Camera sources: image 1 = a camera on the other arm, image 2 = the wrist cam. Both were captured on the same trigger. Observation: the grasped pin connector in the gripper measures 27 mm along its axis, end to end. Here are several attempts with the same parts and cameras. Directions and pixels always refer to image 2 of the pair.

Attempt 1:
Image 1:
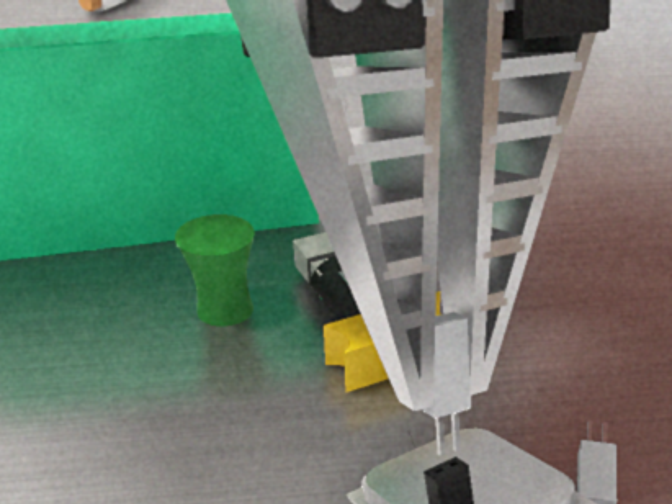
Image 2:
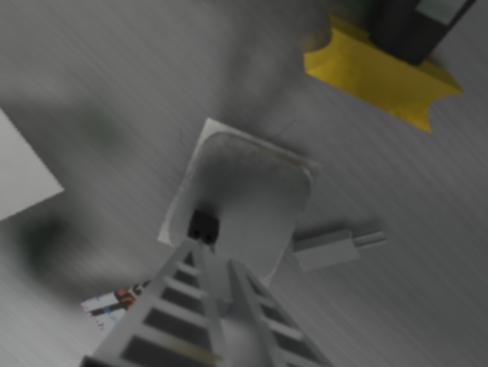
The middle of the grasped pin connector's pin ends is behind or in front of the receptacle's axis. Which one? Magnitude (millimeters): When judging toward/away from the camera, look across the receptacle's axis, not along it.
Behind, 0.5 mm

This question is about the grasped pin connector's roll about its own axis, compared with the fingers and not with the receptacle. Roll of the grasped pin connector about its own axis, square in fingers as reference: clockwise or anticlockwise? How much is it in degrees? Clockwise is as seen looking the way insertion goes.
0 deg
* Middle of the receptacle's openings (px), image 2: (202,235)
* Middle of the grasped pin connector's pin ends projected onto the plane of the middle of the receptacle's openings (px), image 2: (206,238)

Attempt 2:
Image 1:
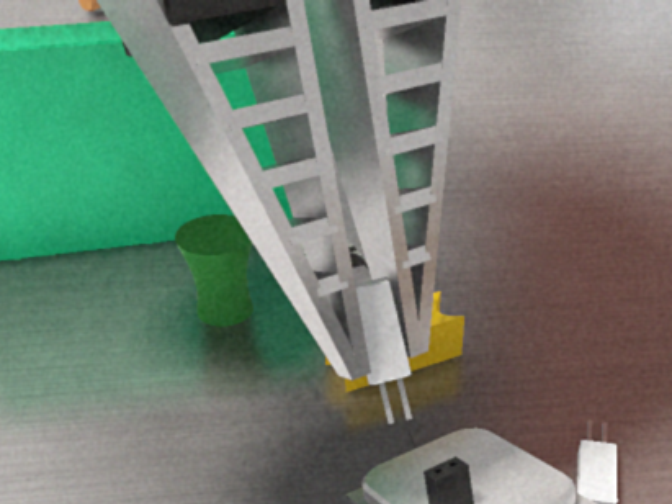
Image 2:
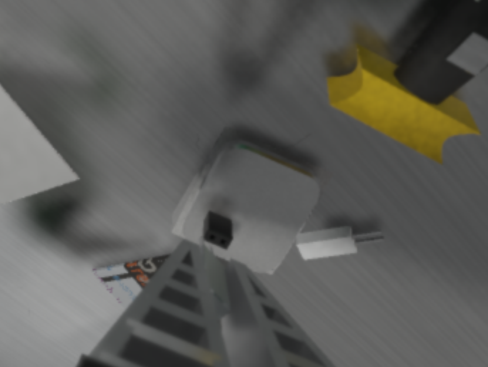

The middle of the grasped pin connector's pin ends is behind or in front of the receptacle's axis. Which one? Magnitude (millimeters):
In front, 6.6 mm

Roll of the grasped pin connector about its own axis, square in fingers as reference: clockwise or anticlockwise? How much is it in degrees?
Clockwise, 25 deg
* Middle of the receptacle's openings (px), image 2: (217,239)
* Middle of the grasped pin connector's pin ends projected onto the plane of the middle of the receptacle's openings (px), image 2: (206,219)

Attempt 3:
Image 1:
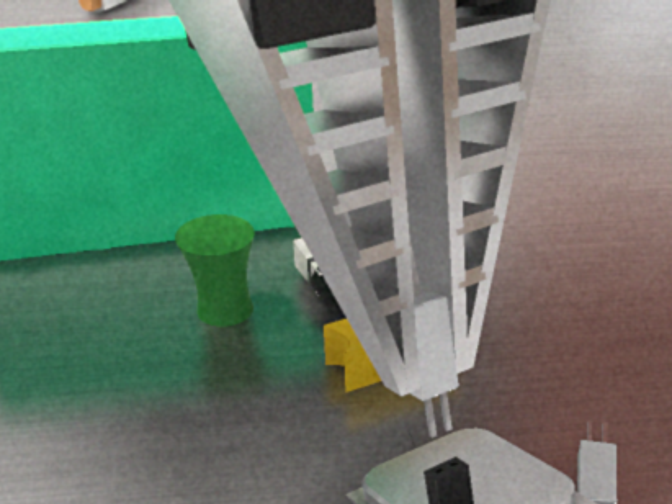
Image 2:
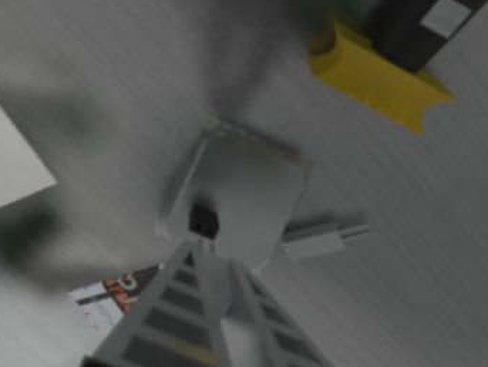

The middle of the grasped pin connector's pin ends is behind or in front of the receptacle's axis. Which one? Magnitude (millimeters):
0.0 mm

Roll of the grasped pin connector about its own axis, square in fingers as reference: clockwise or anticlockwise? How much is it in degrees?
0 deg
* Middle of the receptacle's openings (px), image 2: (204,229)
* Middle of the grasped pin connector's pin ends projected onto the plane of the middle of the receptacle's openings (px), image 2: (204,229)

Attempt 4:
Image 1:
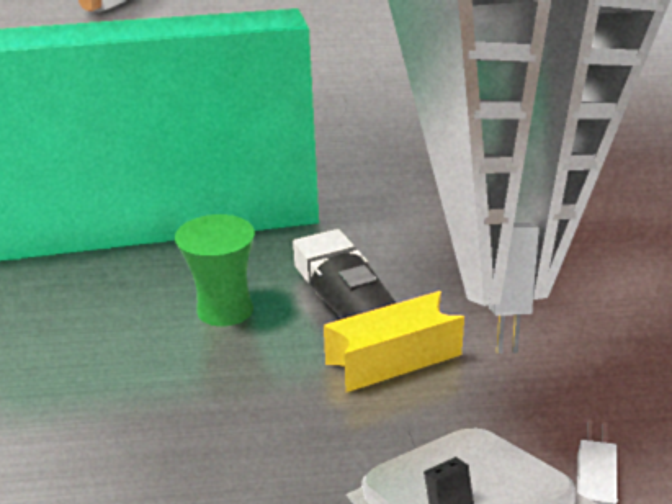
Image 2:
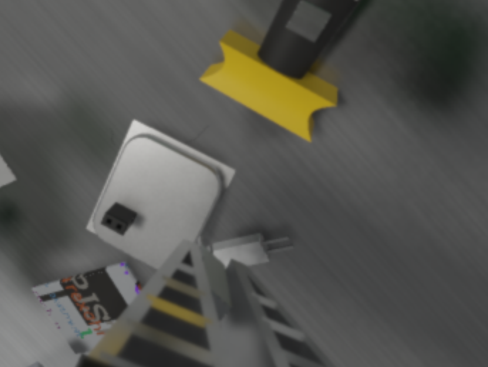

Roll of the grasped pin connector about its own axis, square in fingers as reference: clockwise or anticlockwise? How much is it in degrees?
Clockwise, 20 deg
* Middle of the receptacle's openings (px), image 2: (113,224)
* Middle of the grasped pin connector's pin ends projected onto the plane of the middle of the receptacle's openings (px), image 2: (210,227)
